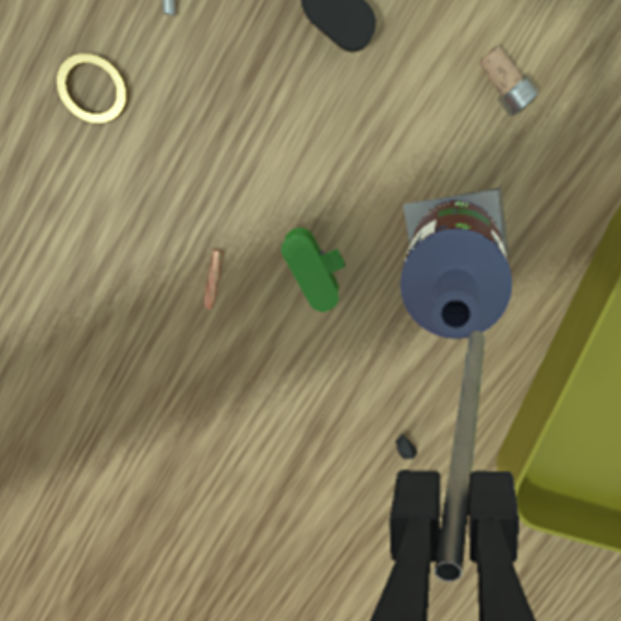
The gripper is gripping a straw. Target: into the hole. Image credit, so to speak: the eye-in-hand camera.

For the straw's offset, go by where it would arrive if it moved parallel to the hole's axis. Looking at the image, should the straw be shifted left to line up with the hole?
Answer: Yes
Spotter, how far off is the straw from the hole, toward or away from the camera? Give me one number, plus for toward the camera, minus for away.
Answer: -1.8 mm
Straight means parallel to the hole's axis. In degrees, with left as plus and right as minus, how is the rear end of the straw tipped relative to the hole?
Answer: +4.7°
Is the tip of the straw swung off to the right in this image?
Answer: Yes.
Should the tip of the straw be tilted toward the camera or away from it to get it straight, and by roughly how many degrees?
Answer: Away from the camera, 6.3°
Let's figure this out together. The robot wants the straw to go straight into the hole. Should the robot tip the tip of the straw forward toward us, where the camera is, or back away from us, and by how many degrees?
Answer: Back away from us, 6.3 degrees.
